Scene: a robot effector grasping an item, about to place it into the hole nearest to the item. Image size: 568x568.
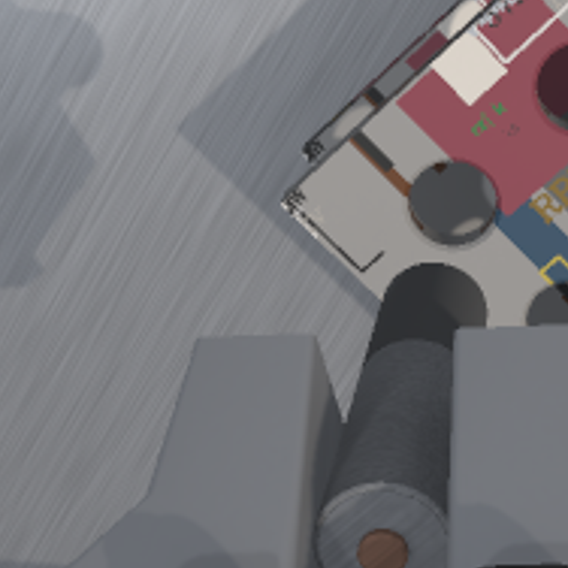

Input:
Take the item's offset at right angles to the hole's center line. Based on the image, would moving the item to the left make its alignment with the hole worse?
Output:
Yes

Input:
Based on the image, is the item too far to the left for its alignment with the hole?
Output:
Yes

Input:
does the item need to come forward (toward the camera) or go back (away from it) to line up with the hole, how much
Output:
back, 7.0 mm

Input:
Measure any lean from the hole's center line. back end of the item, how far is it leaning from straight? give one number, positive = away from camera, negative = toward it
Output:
+2°

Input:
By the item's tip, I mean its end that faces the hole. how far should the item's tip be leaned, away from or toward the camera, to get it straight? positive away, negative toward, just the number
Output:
+2°

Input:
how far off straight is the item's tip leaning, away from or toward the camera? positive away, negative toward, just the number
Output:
-2°

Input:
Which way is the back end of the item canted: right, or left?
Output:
It's canted left.
